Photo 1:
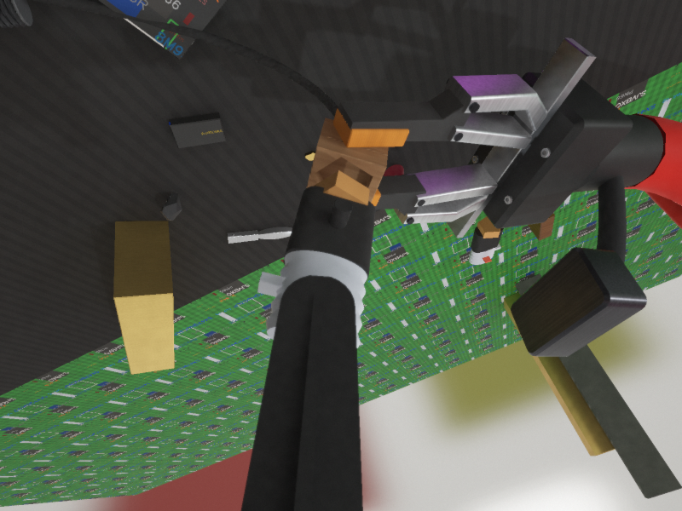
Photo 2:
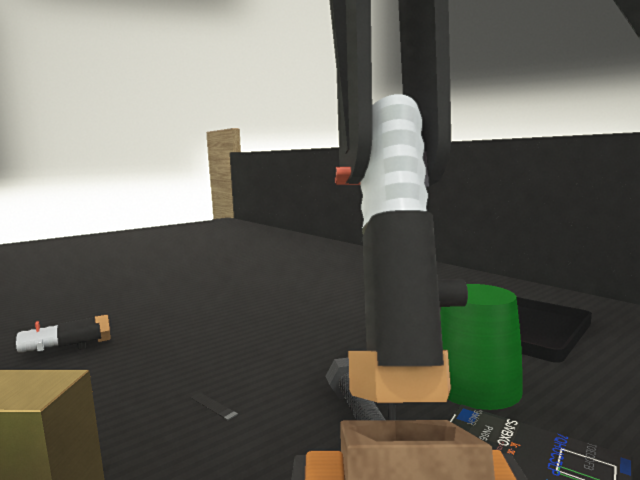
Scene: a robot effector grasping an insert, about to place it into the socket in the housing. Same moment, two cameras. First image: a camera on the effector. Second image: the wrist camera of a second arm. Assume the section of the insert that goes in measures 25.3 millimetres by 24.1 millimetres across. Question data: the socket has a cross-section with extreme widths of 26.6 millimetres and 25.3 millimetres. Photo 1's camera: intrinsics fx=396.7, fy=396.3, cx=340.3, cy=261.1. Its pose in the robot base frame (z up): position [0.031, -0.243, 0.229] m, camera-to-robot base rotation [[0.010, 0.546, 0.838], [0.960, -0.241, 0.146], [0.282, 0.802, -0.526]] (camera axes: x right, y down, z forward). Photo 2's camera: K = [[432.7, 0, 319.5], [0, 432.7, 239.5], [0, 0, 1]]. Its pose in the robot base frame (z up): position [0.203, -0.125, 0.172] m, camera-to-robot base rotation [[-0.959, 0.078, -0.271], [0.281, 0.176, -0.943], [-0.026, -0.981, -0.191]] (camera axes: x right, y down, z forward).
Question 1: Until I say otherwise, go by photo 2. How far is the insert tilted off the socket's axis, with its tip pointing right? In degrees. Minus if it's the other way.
+0.2

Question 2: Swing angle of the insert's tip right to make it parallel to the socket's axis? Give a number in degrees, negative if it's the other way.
-0.2

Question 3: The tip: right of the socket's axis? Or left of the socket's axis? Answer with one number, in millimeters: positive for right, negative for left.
0.0

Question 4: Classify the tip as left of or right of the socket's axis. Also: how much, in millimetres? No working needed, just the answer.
0.0 mm

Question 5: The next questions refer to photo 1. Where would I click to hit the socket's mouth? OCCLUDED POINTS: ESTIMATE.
[343, 183]

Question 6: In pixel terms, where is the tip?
[340, 194]

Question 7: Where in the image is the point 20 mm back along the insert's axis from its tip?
[334, 226]

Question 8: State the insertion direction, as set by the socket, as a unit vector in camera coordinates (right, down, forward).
[0.13, -0.75, 0.65]

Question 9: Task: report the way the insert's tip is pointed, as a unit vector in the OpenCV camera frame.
[0.13, -0.75, 0.64]

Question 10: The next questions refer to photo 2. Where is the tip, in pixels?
[403, 396]

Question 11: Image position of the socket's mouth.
[405, 430]

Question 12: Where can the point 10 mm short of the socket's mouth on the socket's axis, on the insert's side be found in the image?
[402, 386]

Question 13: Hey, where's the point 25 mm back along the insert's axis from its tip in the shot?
[397, 292]

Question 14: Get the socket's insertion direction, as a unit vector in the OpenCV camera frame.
[0.01, 0.97, -0.24]

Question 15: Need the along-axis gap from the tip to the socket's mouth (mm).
7.6

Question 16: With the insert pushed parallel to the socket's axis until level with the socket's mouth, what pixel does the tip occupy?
[405, 430]

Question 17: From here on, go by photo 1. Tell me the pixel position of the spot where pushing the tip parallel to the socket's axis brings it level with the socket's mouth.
[342, 183]
